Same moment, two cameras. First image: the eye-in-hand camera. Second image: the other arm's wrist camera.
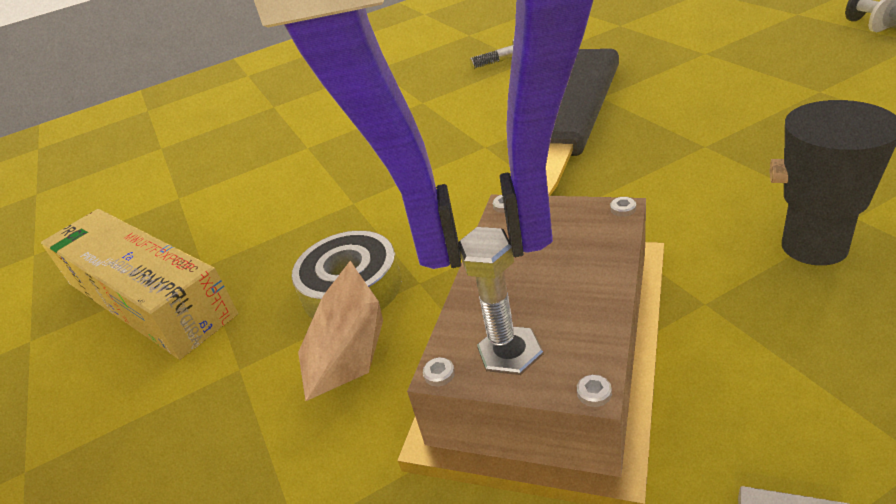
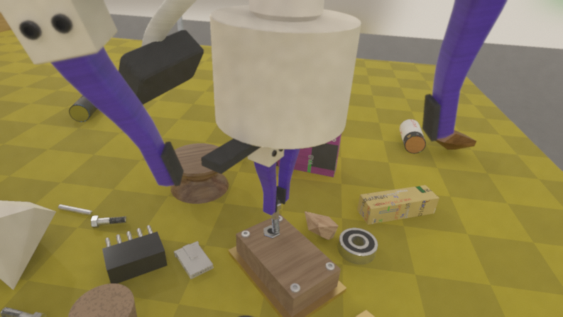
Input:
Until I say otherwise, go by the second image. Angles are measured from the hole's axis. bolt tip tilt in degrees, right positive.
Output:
4.5
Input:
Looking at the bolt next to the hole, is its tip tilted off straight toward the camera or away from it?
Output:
Its tip is tilted off toward the camera.
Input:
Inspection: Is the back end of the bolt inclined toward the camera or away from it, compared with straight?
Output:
The back end is inclined 2.9° away from the camera.
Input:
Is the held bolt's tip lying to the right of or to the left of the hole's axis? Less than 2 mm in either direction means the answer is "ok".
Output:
Right
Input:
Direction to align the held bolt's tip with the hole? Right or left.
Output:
Left
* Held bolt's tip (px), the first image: (500, 335)
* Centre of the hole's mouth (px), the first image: (509, 346)
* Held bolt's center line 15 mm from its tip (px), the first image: (492, 288)
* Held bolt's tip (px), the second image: (276, 231)
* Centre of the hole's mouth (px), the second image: (271, 230)
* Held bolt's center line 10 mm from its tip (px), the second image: (275, 221)
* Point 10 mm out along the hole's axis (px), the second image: (271, 221)
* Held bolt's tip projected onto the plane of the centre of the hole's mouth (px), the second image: (276, 231)
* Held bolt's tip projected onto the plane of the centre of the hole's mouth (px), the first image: (500, 336)
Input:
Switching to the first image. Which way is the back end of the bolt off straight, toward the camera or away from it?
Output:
Toward the camera, by 5.3°.
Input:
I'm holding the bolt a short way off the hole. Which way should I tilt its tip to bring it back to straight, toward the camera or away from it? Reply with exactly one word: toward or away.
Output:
toward
